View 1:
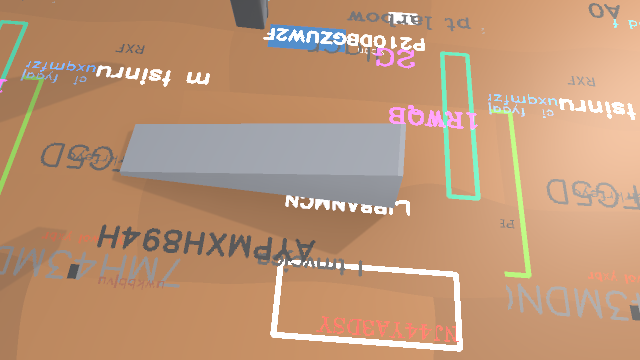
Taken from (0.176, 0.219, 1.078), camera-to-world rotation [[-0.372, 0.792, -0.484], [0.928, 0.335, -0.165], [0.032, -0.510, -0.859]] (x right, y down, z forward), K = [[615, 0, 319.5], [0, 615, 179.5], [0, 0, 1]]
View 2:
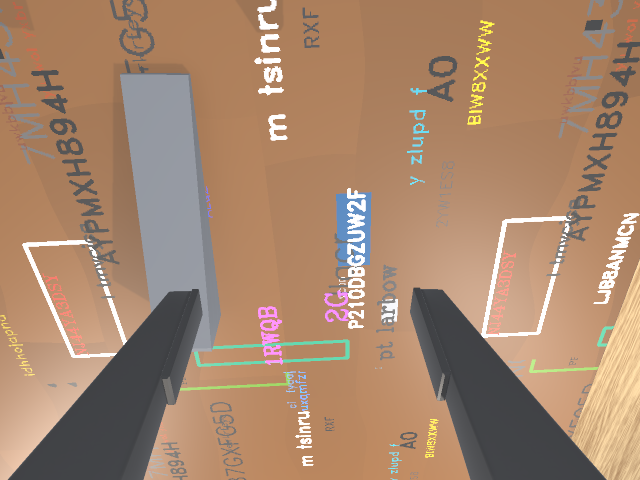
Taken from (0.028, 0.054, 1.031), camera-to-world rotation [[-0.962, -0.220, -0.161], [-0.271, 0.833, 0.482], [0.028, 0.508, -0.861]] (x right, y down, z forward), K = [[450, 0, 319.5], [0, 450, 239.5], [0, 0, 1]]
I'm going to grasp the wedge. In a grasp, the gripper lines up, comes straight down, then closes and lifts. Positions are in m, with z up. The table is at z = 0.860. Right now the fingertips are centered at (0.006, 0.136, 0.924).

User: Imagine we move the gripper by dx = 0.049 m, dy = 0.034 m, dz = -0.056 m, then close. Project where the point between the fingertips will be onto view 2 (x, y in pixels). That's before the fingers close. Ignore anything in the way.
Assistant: (175, 256)

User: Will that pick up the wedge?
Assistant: Yes

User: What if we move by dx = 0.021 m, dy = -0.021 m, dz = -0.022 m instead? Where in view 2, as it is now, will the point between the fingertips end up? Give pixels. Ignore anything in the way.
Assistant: (257, 192)

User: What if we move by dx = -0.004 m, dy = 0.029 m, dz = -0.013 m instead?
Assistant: (297, 342)

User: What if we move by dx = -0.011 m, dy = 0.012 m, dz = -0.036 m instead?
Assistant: (326, 271)

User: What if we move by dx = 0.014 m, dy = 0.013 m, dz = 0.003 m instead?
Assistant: (253, 329)

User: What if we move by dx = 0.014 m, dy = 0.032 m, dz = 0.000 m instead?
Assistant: (241, 367)

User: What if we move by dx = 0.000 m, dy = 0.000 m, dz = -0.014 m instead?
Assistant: (307, 271)

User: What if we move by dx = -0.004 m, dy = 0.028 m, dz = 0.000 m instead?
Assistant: (298, 367)
